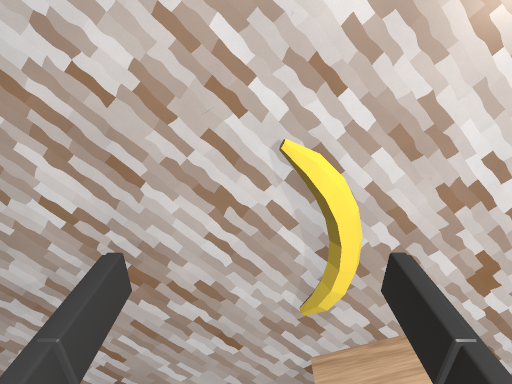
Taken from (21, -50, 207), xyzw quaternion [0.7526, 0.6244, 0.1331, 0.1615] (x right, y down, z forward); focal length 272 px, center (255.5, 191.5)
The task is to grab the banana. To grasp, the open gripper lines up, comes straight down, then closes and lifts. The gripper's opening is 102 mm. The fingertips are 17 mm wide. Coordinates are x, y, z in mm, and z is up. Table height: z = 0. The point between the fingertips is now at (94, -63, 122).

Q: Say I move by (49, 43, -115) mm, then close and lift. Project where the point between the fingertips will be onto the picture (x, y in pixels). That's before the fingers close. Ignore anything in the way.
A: (317, 217)

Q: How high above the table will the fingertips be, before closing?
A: 7 mm

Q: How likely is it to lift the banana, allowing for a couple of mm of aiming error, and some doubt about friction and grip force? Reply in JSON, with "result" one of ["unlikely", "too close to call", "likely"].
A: {"result": "likely"}
